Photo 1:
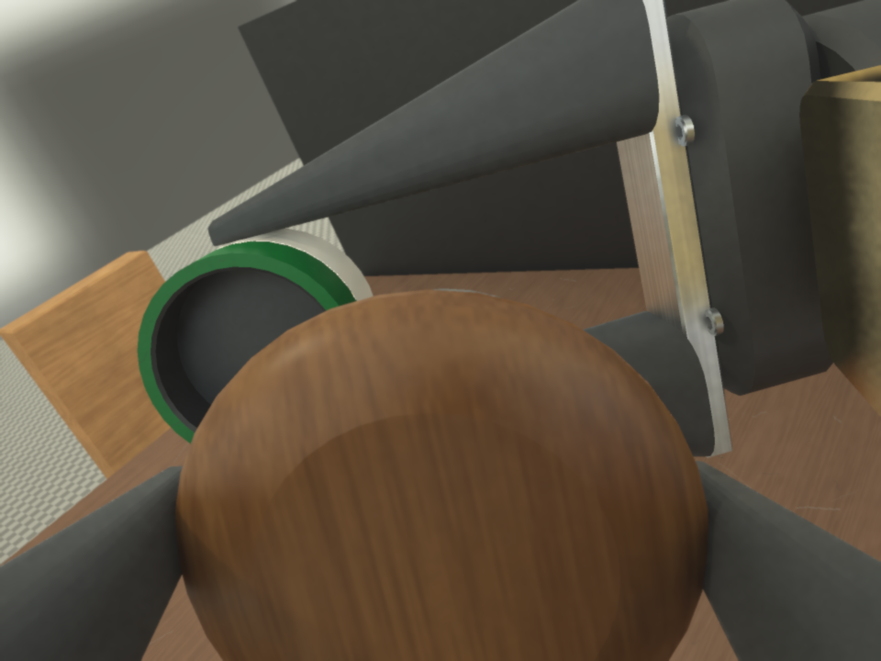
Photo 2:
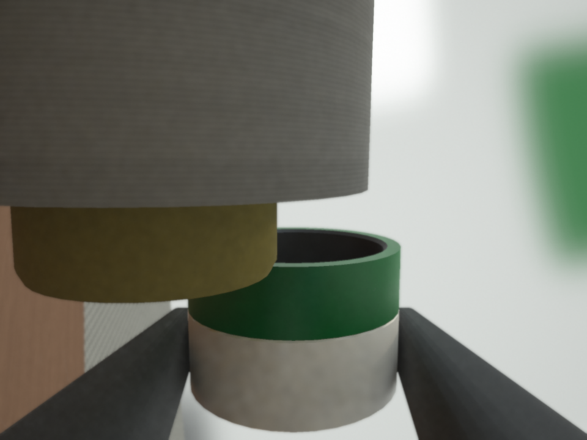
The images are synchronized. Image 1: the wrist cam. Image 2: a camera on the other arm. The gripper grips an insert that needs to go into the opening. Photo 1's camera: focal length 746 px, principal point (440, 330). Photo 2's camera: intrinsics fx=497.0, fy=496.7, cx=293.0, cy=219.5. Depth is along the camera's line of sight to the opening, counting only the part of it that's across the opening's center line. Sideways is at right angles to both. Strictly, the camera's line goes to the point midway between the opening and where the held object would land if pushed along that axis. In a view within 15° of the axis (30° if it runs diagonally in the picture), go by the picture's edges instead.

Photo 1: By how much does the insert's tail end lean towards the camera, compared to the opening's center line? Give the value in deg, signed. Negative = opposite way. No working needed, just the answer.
1
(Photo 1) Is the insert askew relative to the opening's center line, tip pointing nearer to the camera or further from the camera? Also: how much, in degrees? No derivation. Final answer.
Further, 1°
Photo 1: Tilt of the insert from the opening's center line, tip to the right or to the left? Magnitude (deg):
0°
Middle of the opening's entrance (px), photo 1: (247, 363)
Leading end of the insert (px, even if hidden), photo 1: (450, 418)
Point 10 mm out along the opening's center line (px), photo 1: (227, 386)
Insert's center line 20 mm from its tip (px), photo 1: (444, 477)
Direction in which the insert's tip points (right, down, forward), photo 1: [0.05, -0.28, 0.96]
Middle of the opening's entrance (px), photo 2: (293, 242)
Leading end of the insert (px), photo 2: (154, 268)
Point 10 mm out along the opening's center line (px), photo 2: (293, 183)
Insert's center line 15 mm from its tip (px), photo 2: (151, 130)
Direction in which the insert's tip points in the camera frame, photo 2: [-0.02, 0.99, 0.14]
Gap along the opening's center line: 2.5 mm
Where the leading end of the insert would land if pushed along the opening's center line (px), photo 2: (155, 290)
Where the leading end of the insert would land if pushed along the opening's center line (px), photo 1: (450, 412)
